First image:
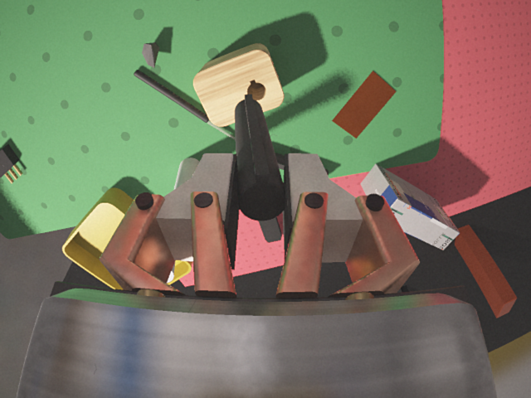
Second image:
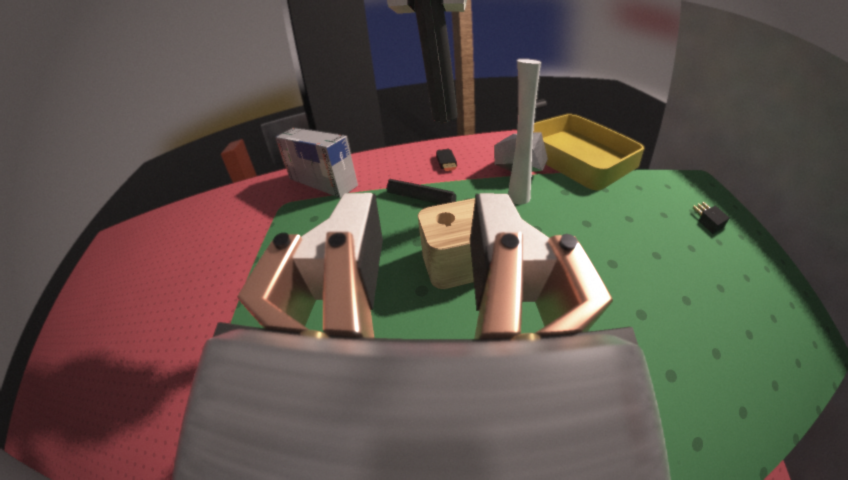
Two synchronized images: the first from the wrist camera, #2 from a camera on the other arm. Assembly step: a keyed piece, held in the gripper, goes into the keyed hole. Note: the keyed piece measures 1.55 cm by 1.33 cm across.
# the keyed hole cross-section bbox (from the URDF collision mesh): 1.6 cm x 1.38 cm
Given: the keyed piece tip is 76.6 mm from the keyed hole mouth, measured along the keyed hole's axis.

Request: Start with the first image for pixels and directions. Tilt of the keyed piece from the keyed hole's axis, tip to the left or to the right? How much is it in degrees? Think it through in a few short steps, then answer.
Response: Tip at x=248, y=111
50 mm back along its center line: x=256, y=163
If it were straight, that would be at x=246, y=162
The difference has a component of 10.2 px to the right
At about 3.06 px/mm, that's 10.2 / 3.06 = 3.3 mm
Its back end leans asin(3.3 / 50) = 4° that way, so its tip points to the left
Final answer: 4° left
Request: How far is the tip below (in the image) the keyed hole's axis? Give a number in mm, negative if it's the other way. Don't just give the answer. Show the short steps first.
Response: Tip at x=248, y=111, keyed hole at x=256, y=91
Gap along the axis ≈ 76.6 mm
Pushed straight in, it lands at x=250, y=75
Its miss has a component of 15.7 px toward the top of the picture
Scale that way ≈ 1.34 px/mm
Offset = 15.7 / 1.34 = 11.7 mm
Final answer: -11.7
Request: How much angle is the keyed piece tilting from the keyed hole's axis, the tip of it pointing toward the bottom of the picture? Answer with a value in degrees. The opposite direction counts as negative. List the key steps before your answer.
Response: Tip at x=248, y=111
50 mm back along its center line: x=256, y=163
If it were straight, that would be at x=246, y=162
The difference has a component of 0.9 px toward the bottom of the picture
At about 2.66 px/mm, that's 0.9 / 2.66 = 0.3 mm
Its back end leans asin(0.3 / 50) = 0° that way
Final answer: 0
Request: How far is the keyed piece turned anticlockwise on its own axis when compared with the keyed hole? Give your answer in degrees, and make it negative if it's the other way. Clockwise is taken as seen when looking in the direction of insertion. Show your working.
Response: Across its tip, its midline runs from x=234, y=112 to x=262, y=111
Matched to the keyed hole, that would run from x=235, y=116 to x=261, y=106
So it's rolled about 20° clockwise
Final answer: -20
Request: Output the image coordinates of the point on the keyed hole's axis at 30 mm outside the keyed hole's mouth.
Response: x=257, y=104
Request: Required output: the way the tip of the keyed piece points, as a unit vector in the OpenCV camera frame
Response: [-0.10, -0.59, 0.80]
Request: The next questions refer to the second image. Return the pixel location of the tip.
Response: x=445, y=117
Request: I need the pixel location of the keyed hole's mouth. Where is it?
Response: x=445, y=218
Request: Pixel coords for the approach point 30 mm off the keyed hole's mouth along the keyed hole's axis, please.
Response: x=443, y=181
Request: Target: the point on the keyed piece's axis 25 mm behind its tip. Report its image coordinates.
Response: x=438, y=71
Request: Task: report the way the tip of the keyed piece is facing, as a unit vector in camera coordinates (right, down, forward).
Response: [0.14, 0.75, 0.65]
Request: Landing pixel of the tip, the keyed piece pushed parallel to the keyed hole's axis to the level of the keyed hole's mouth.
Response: x=450, y=229
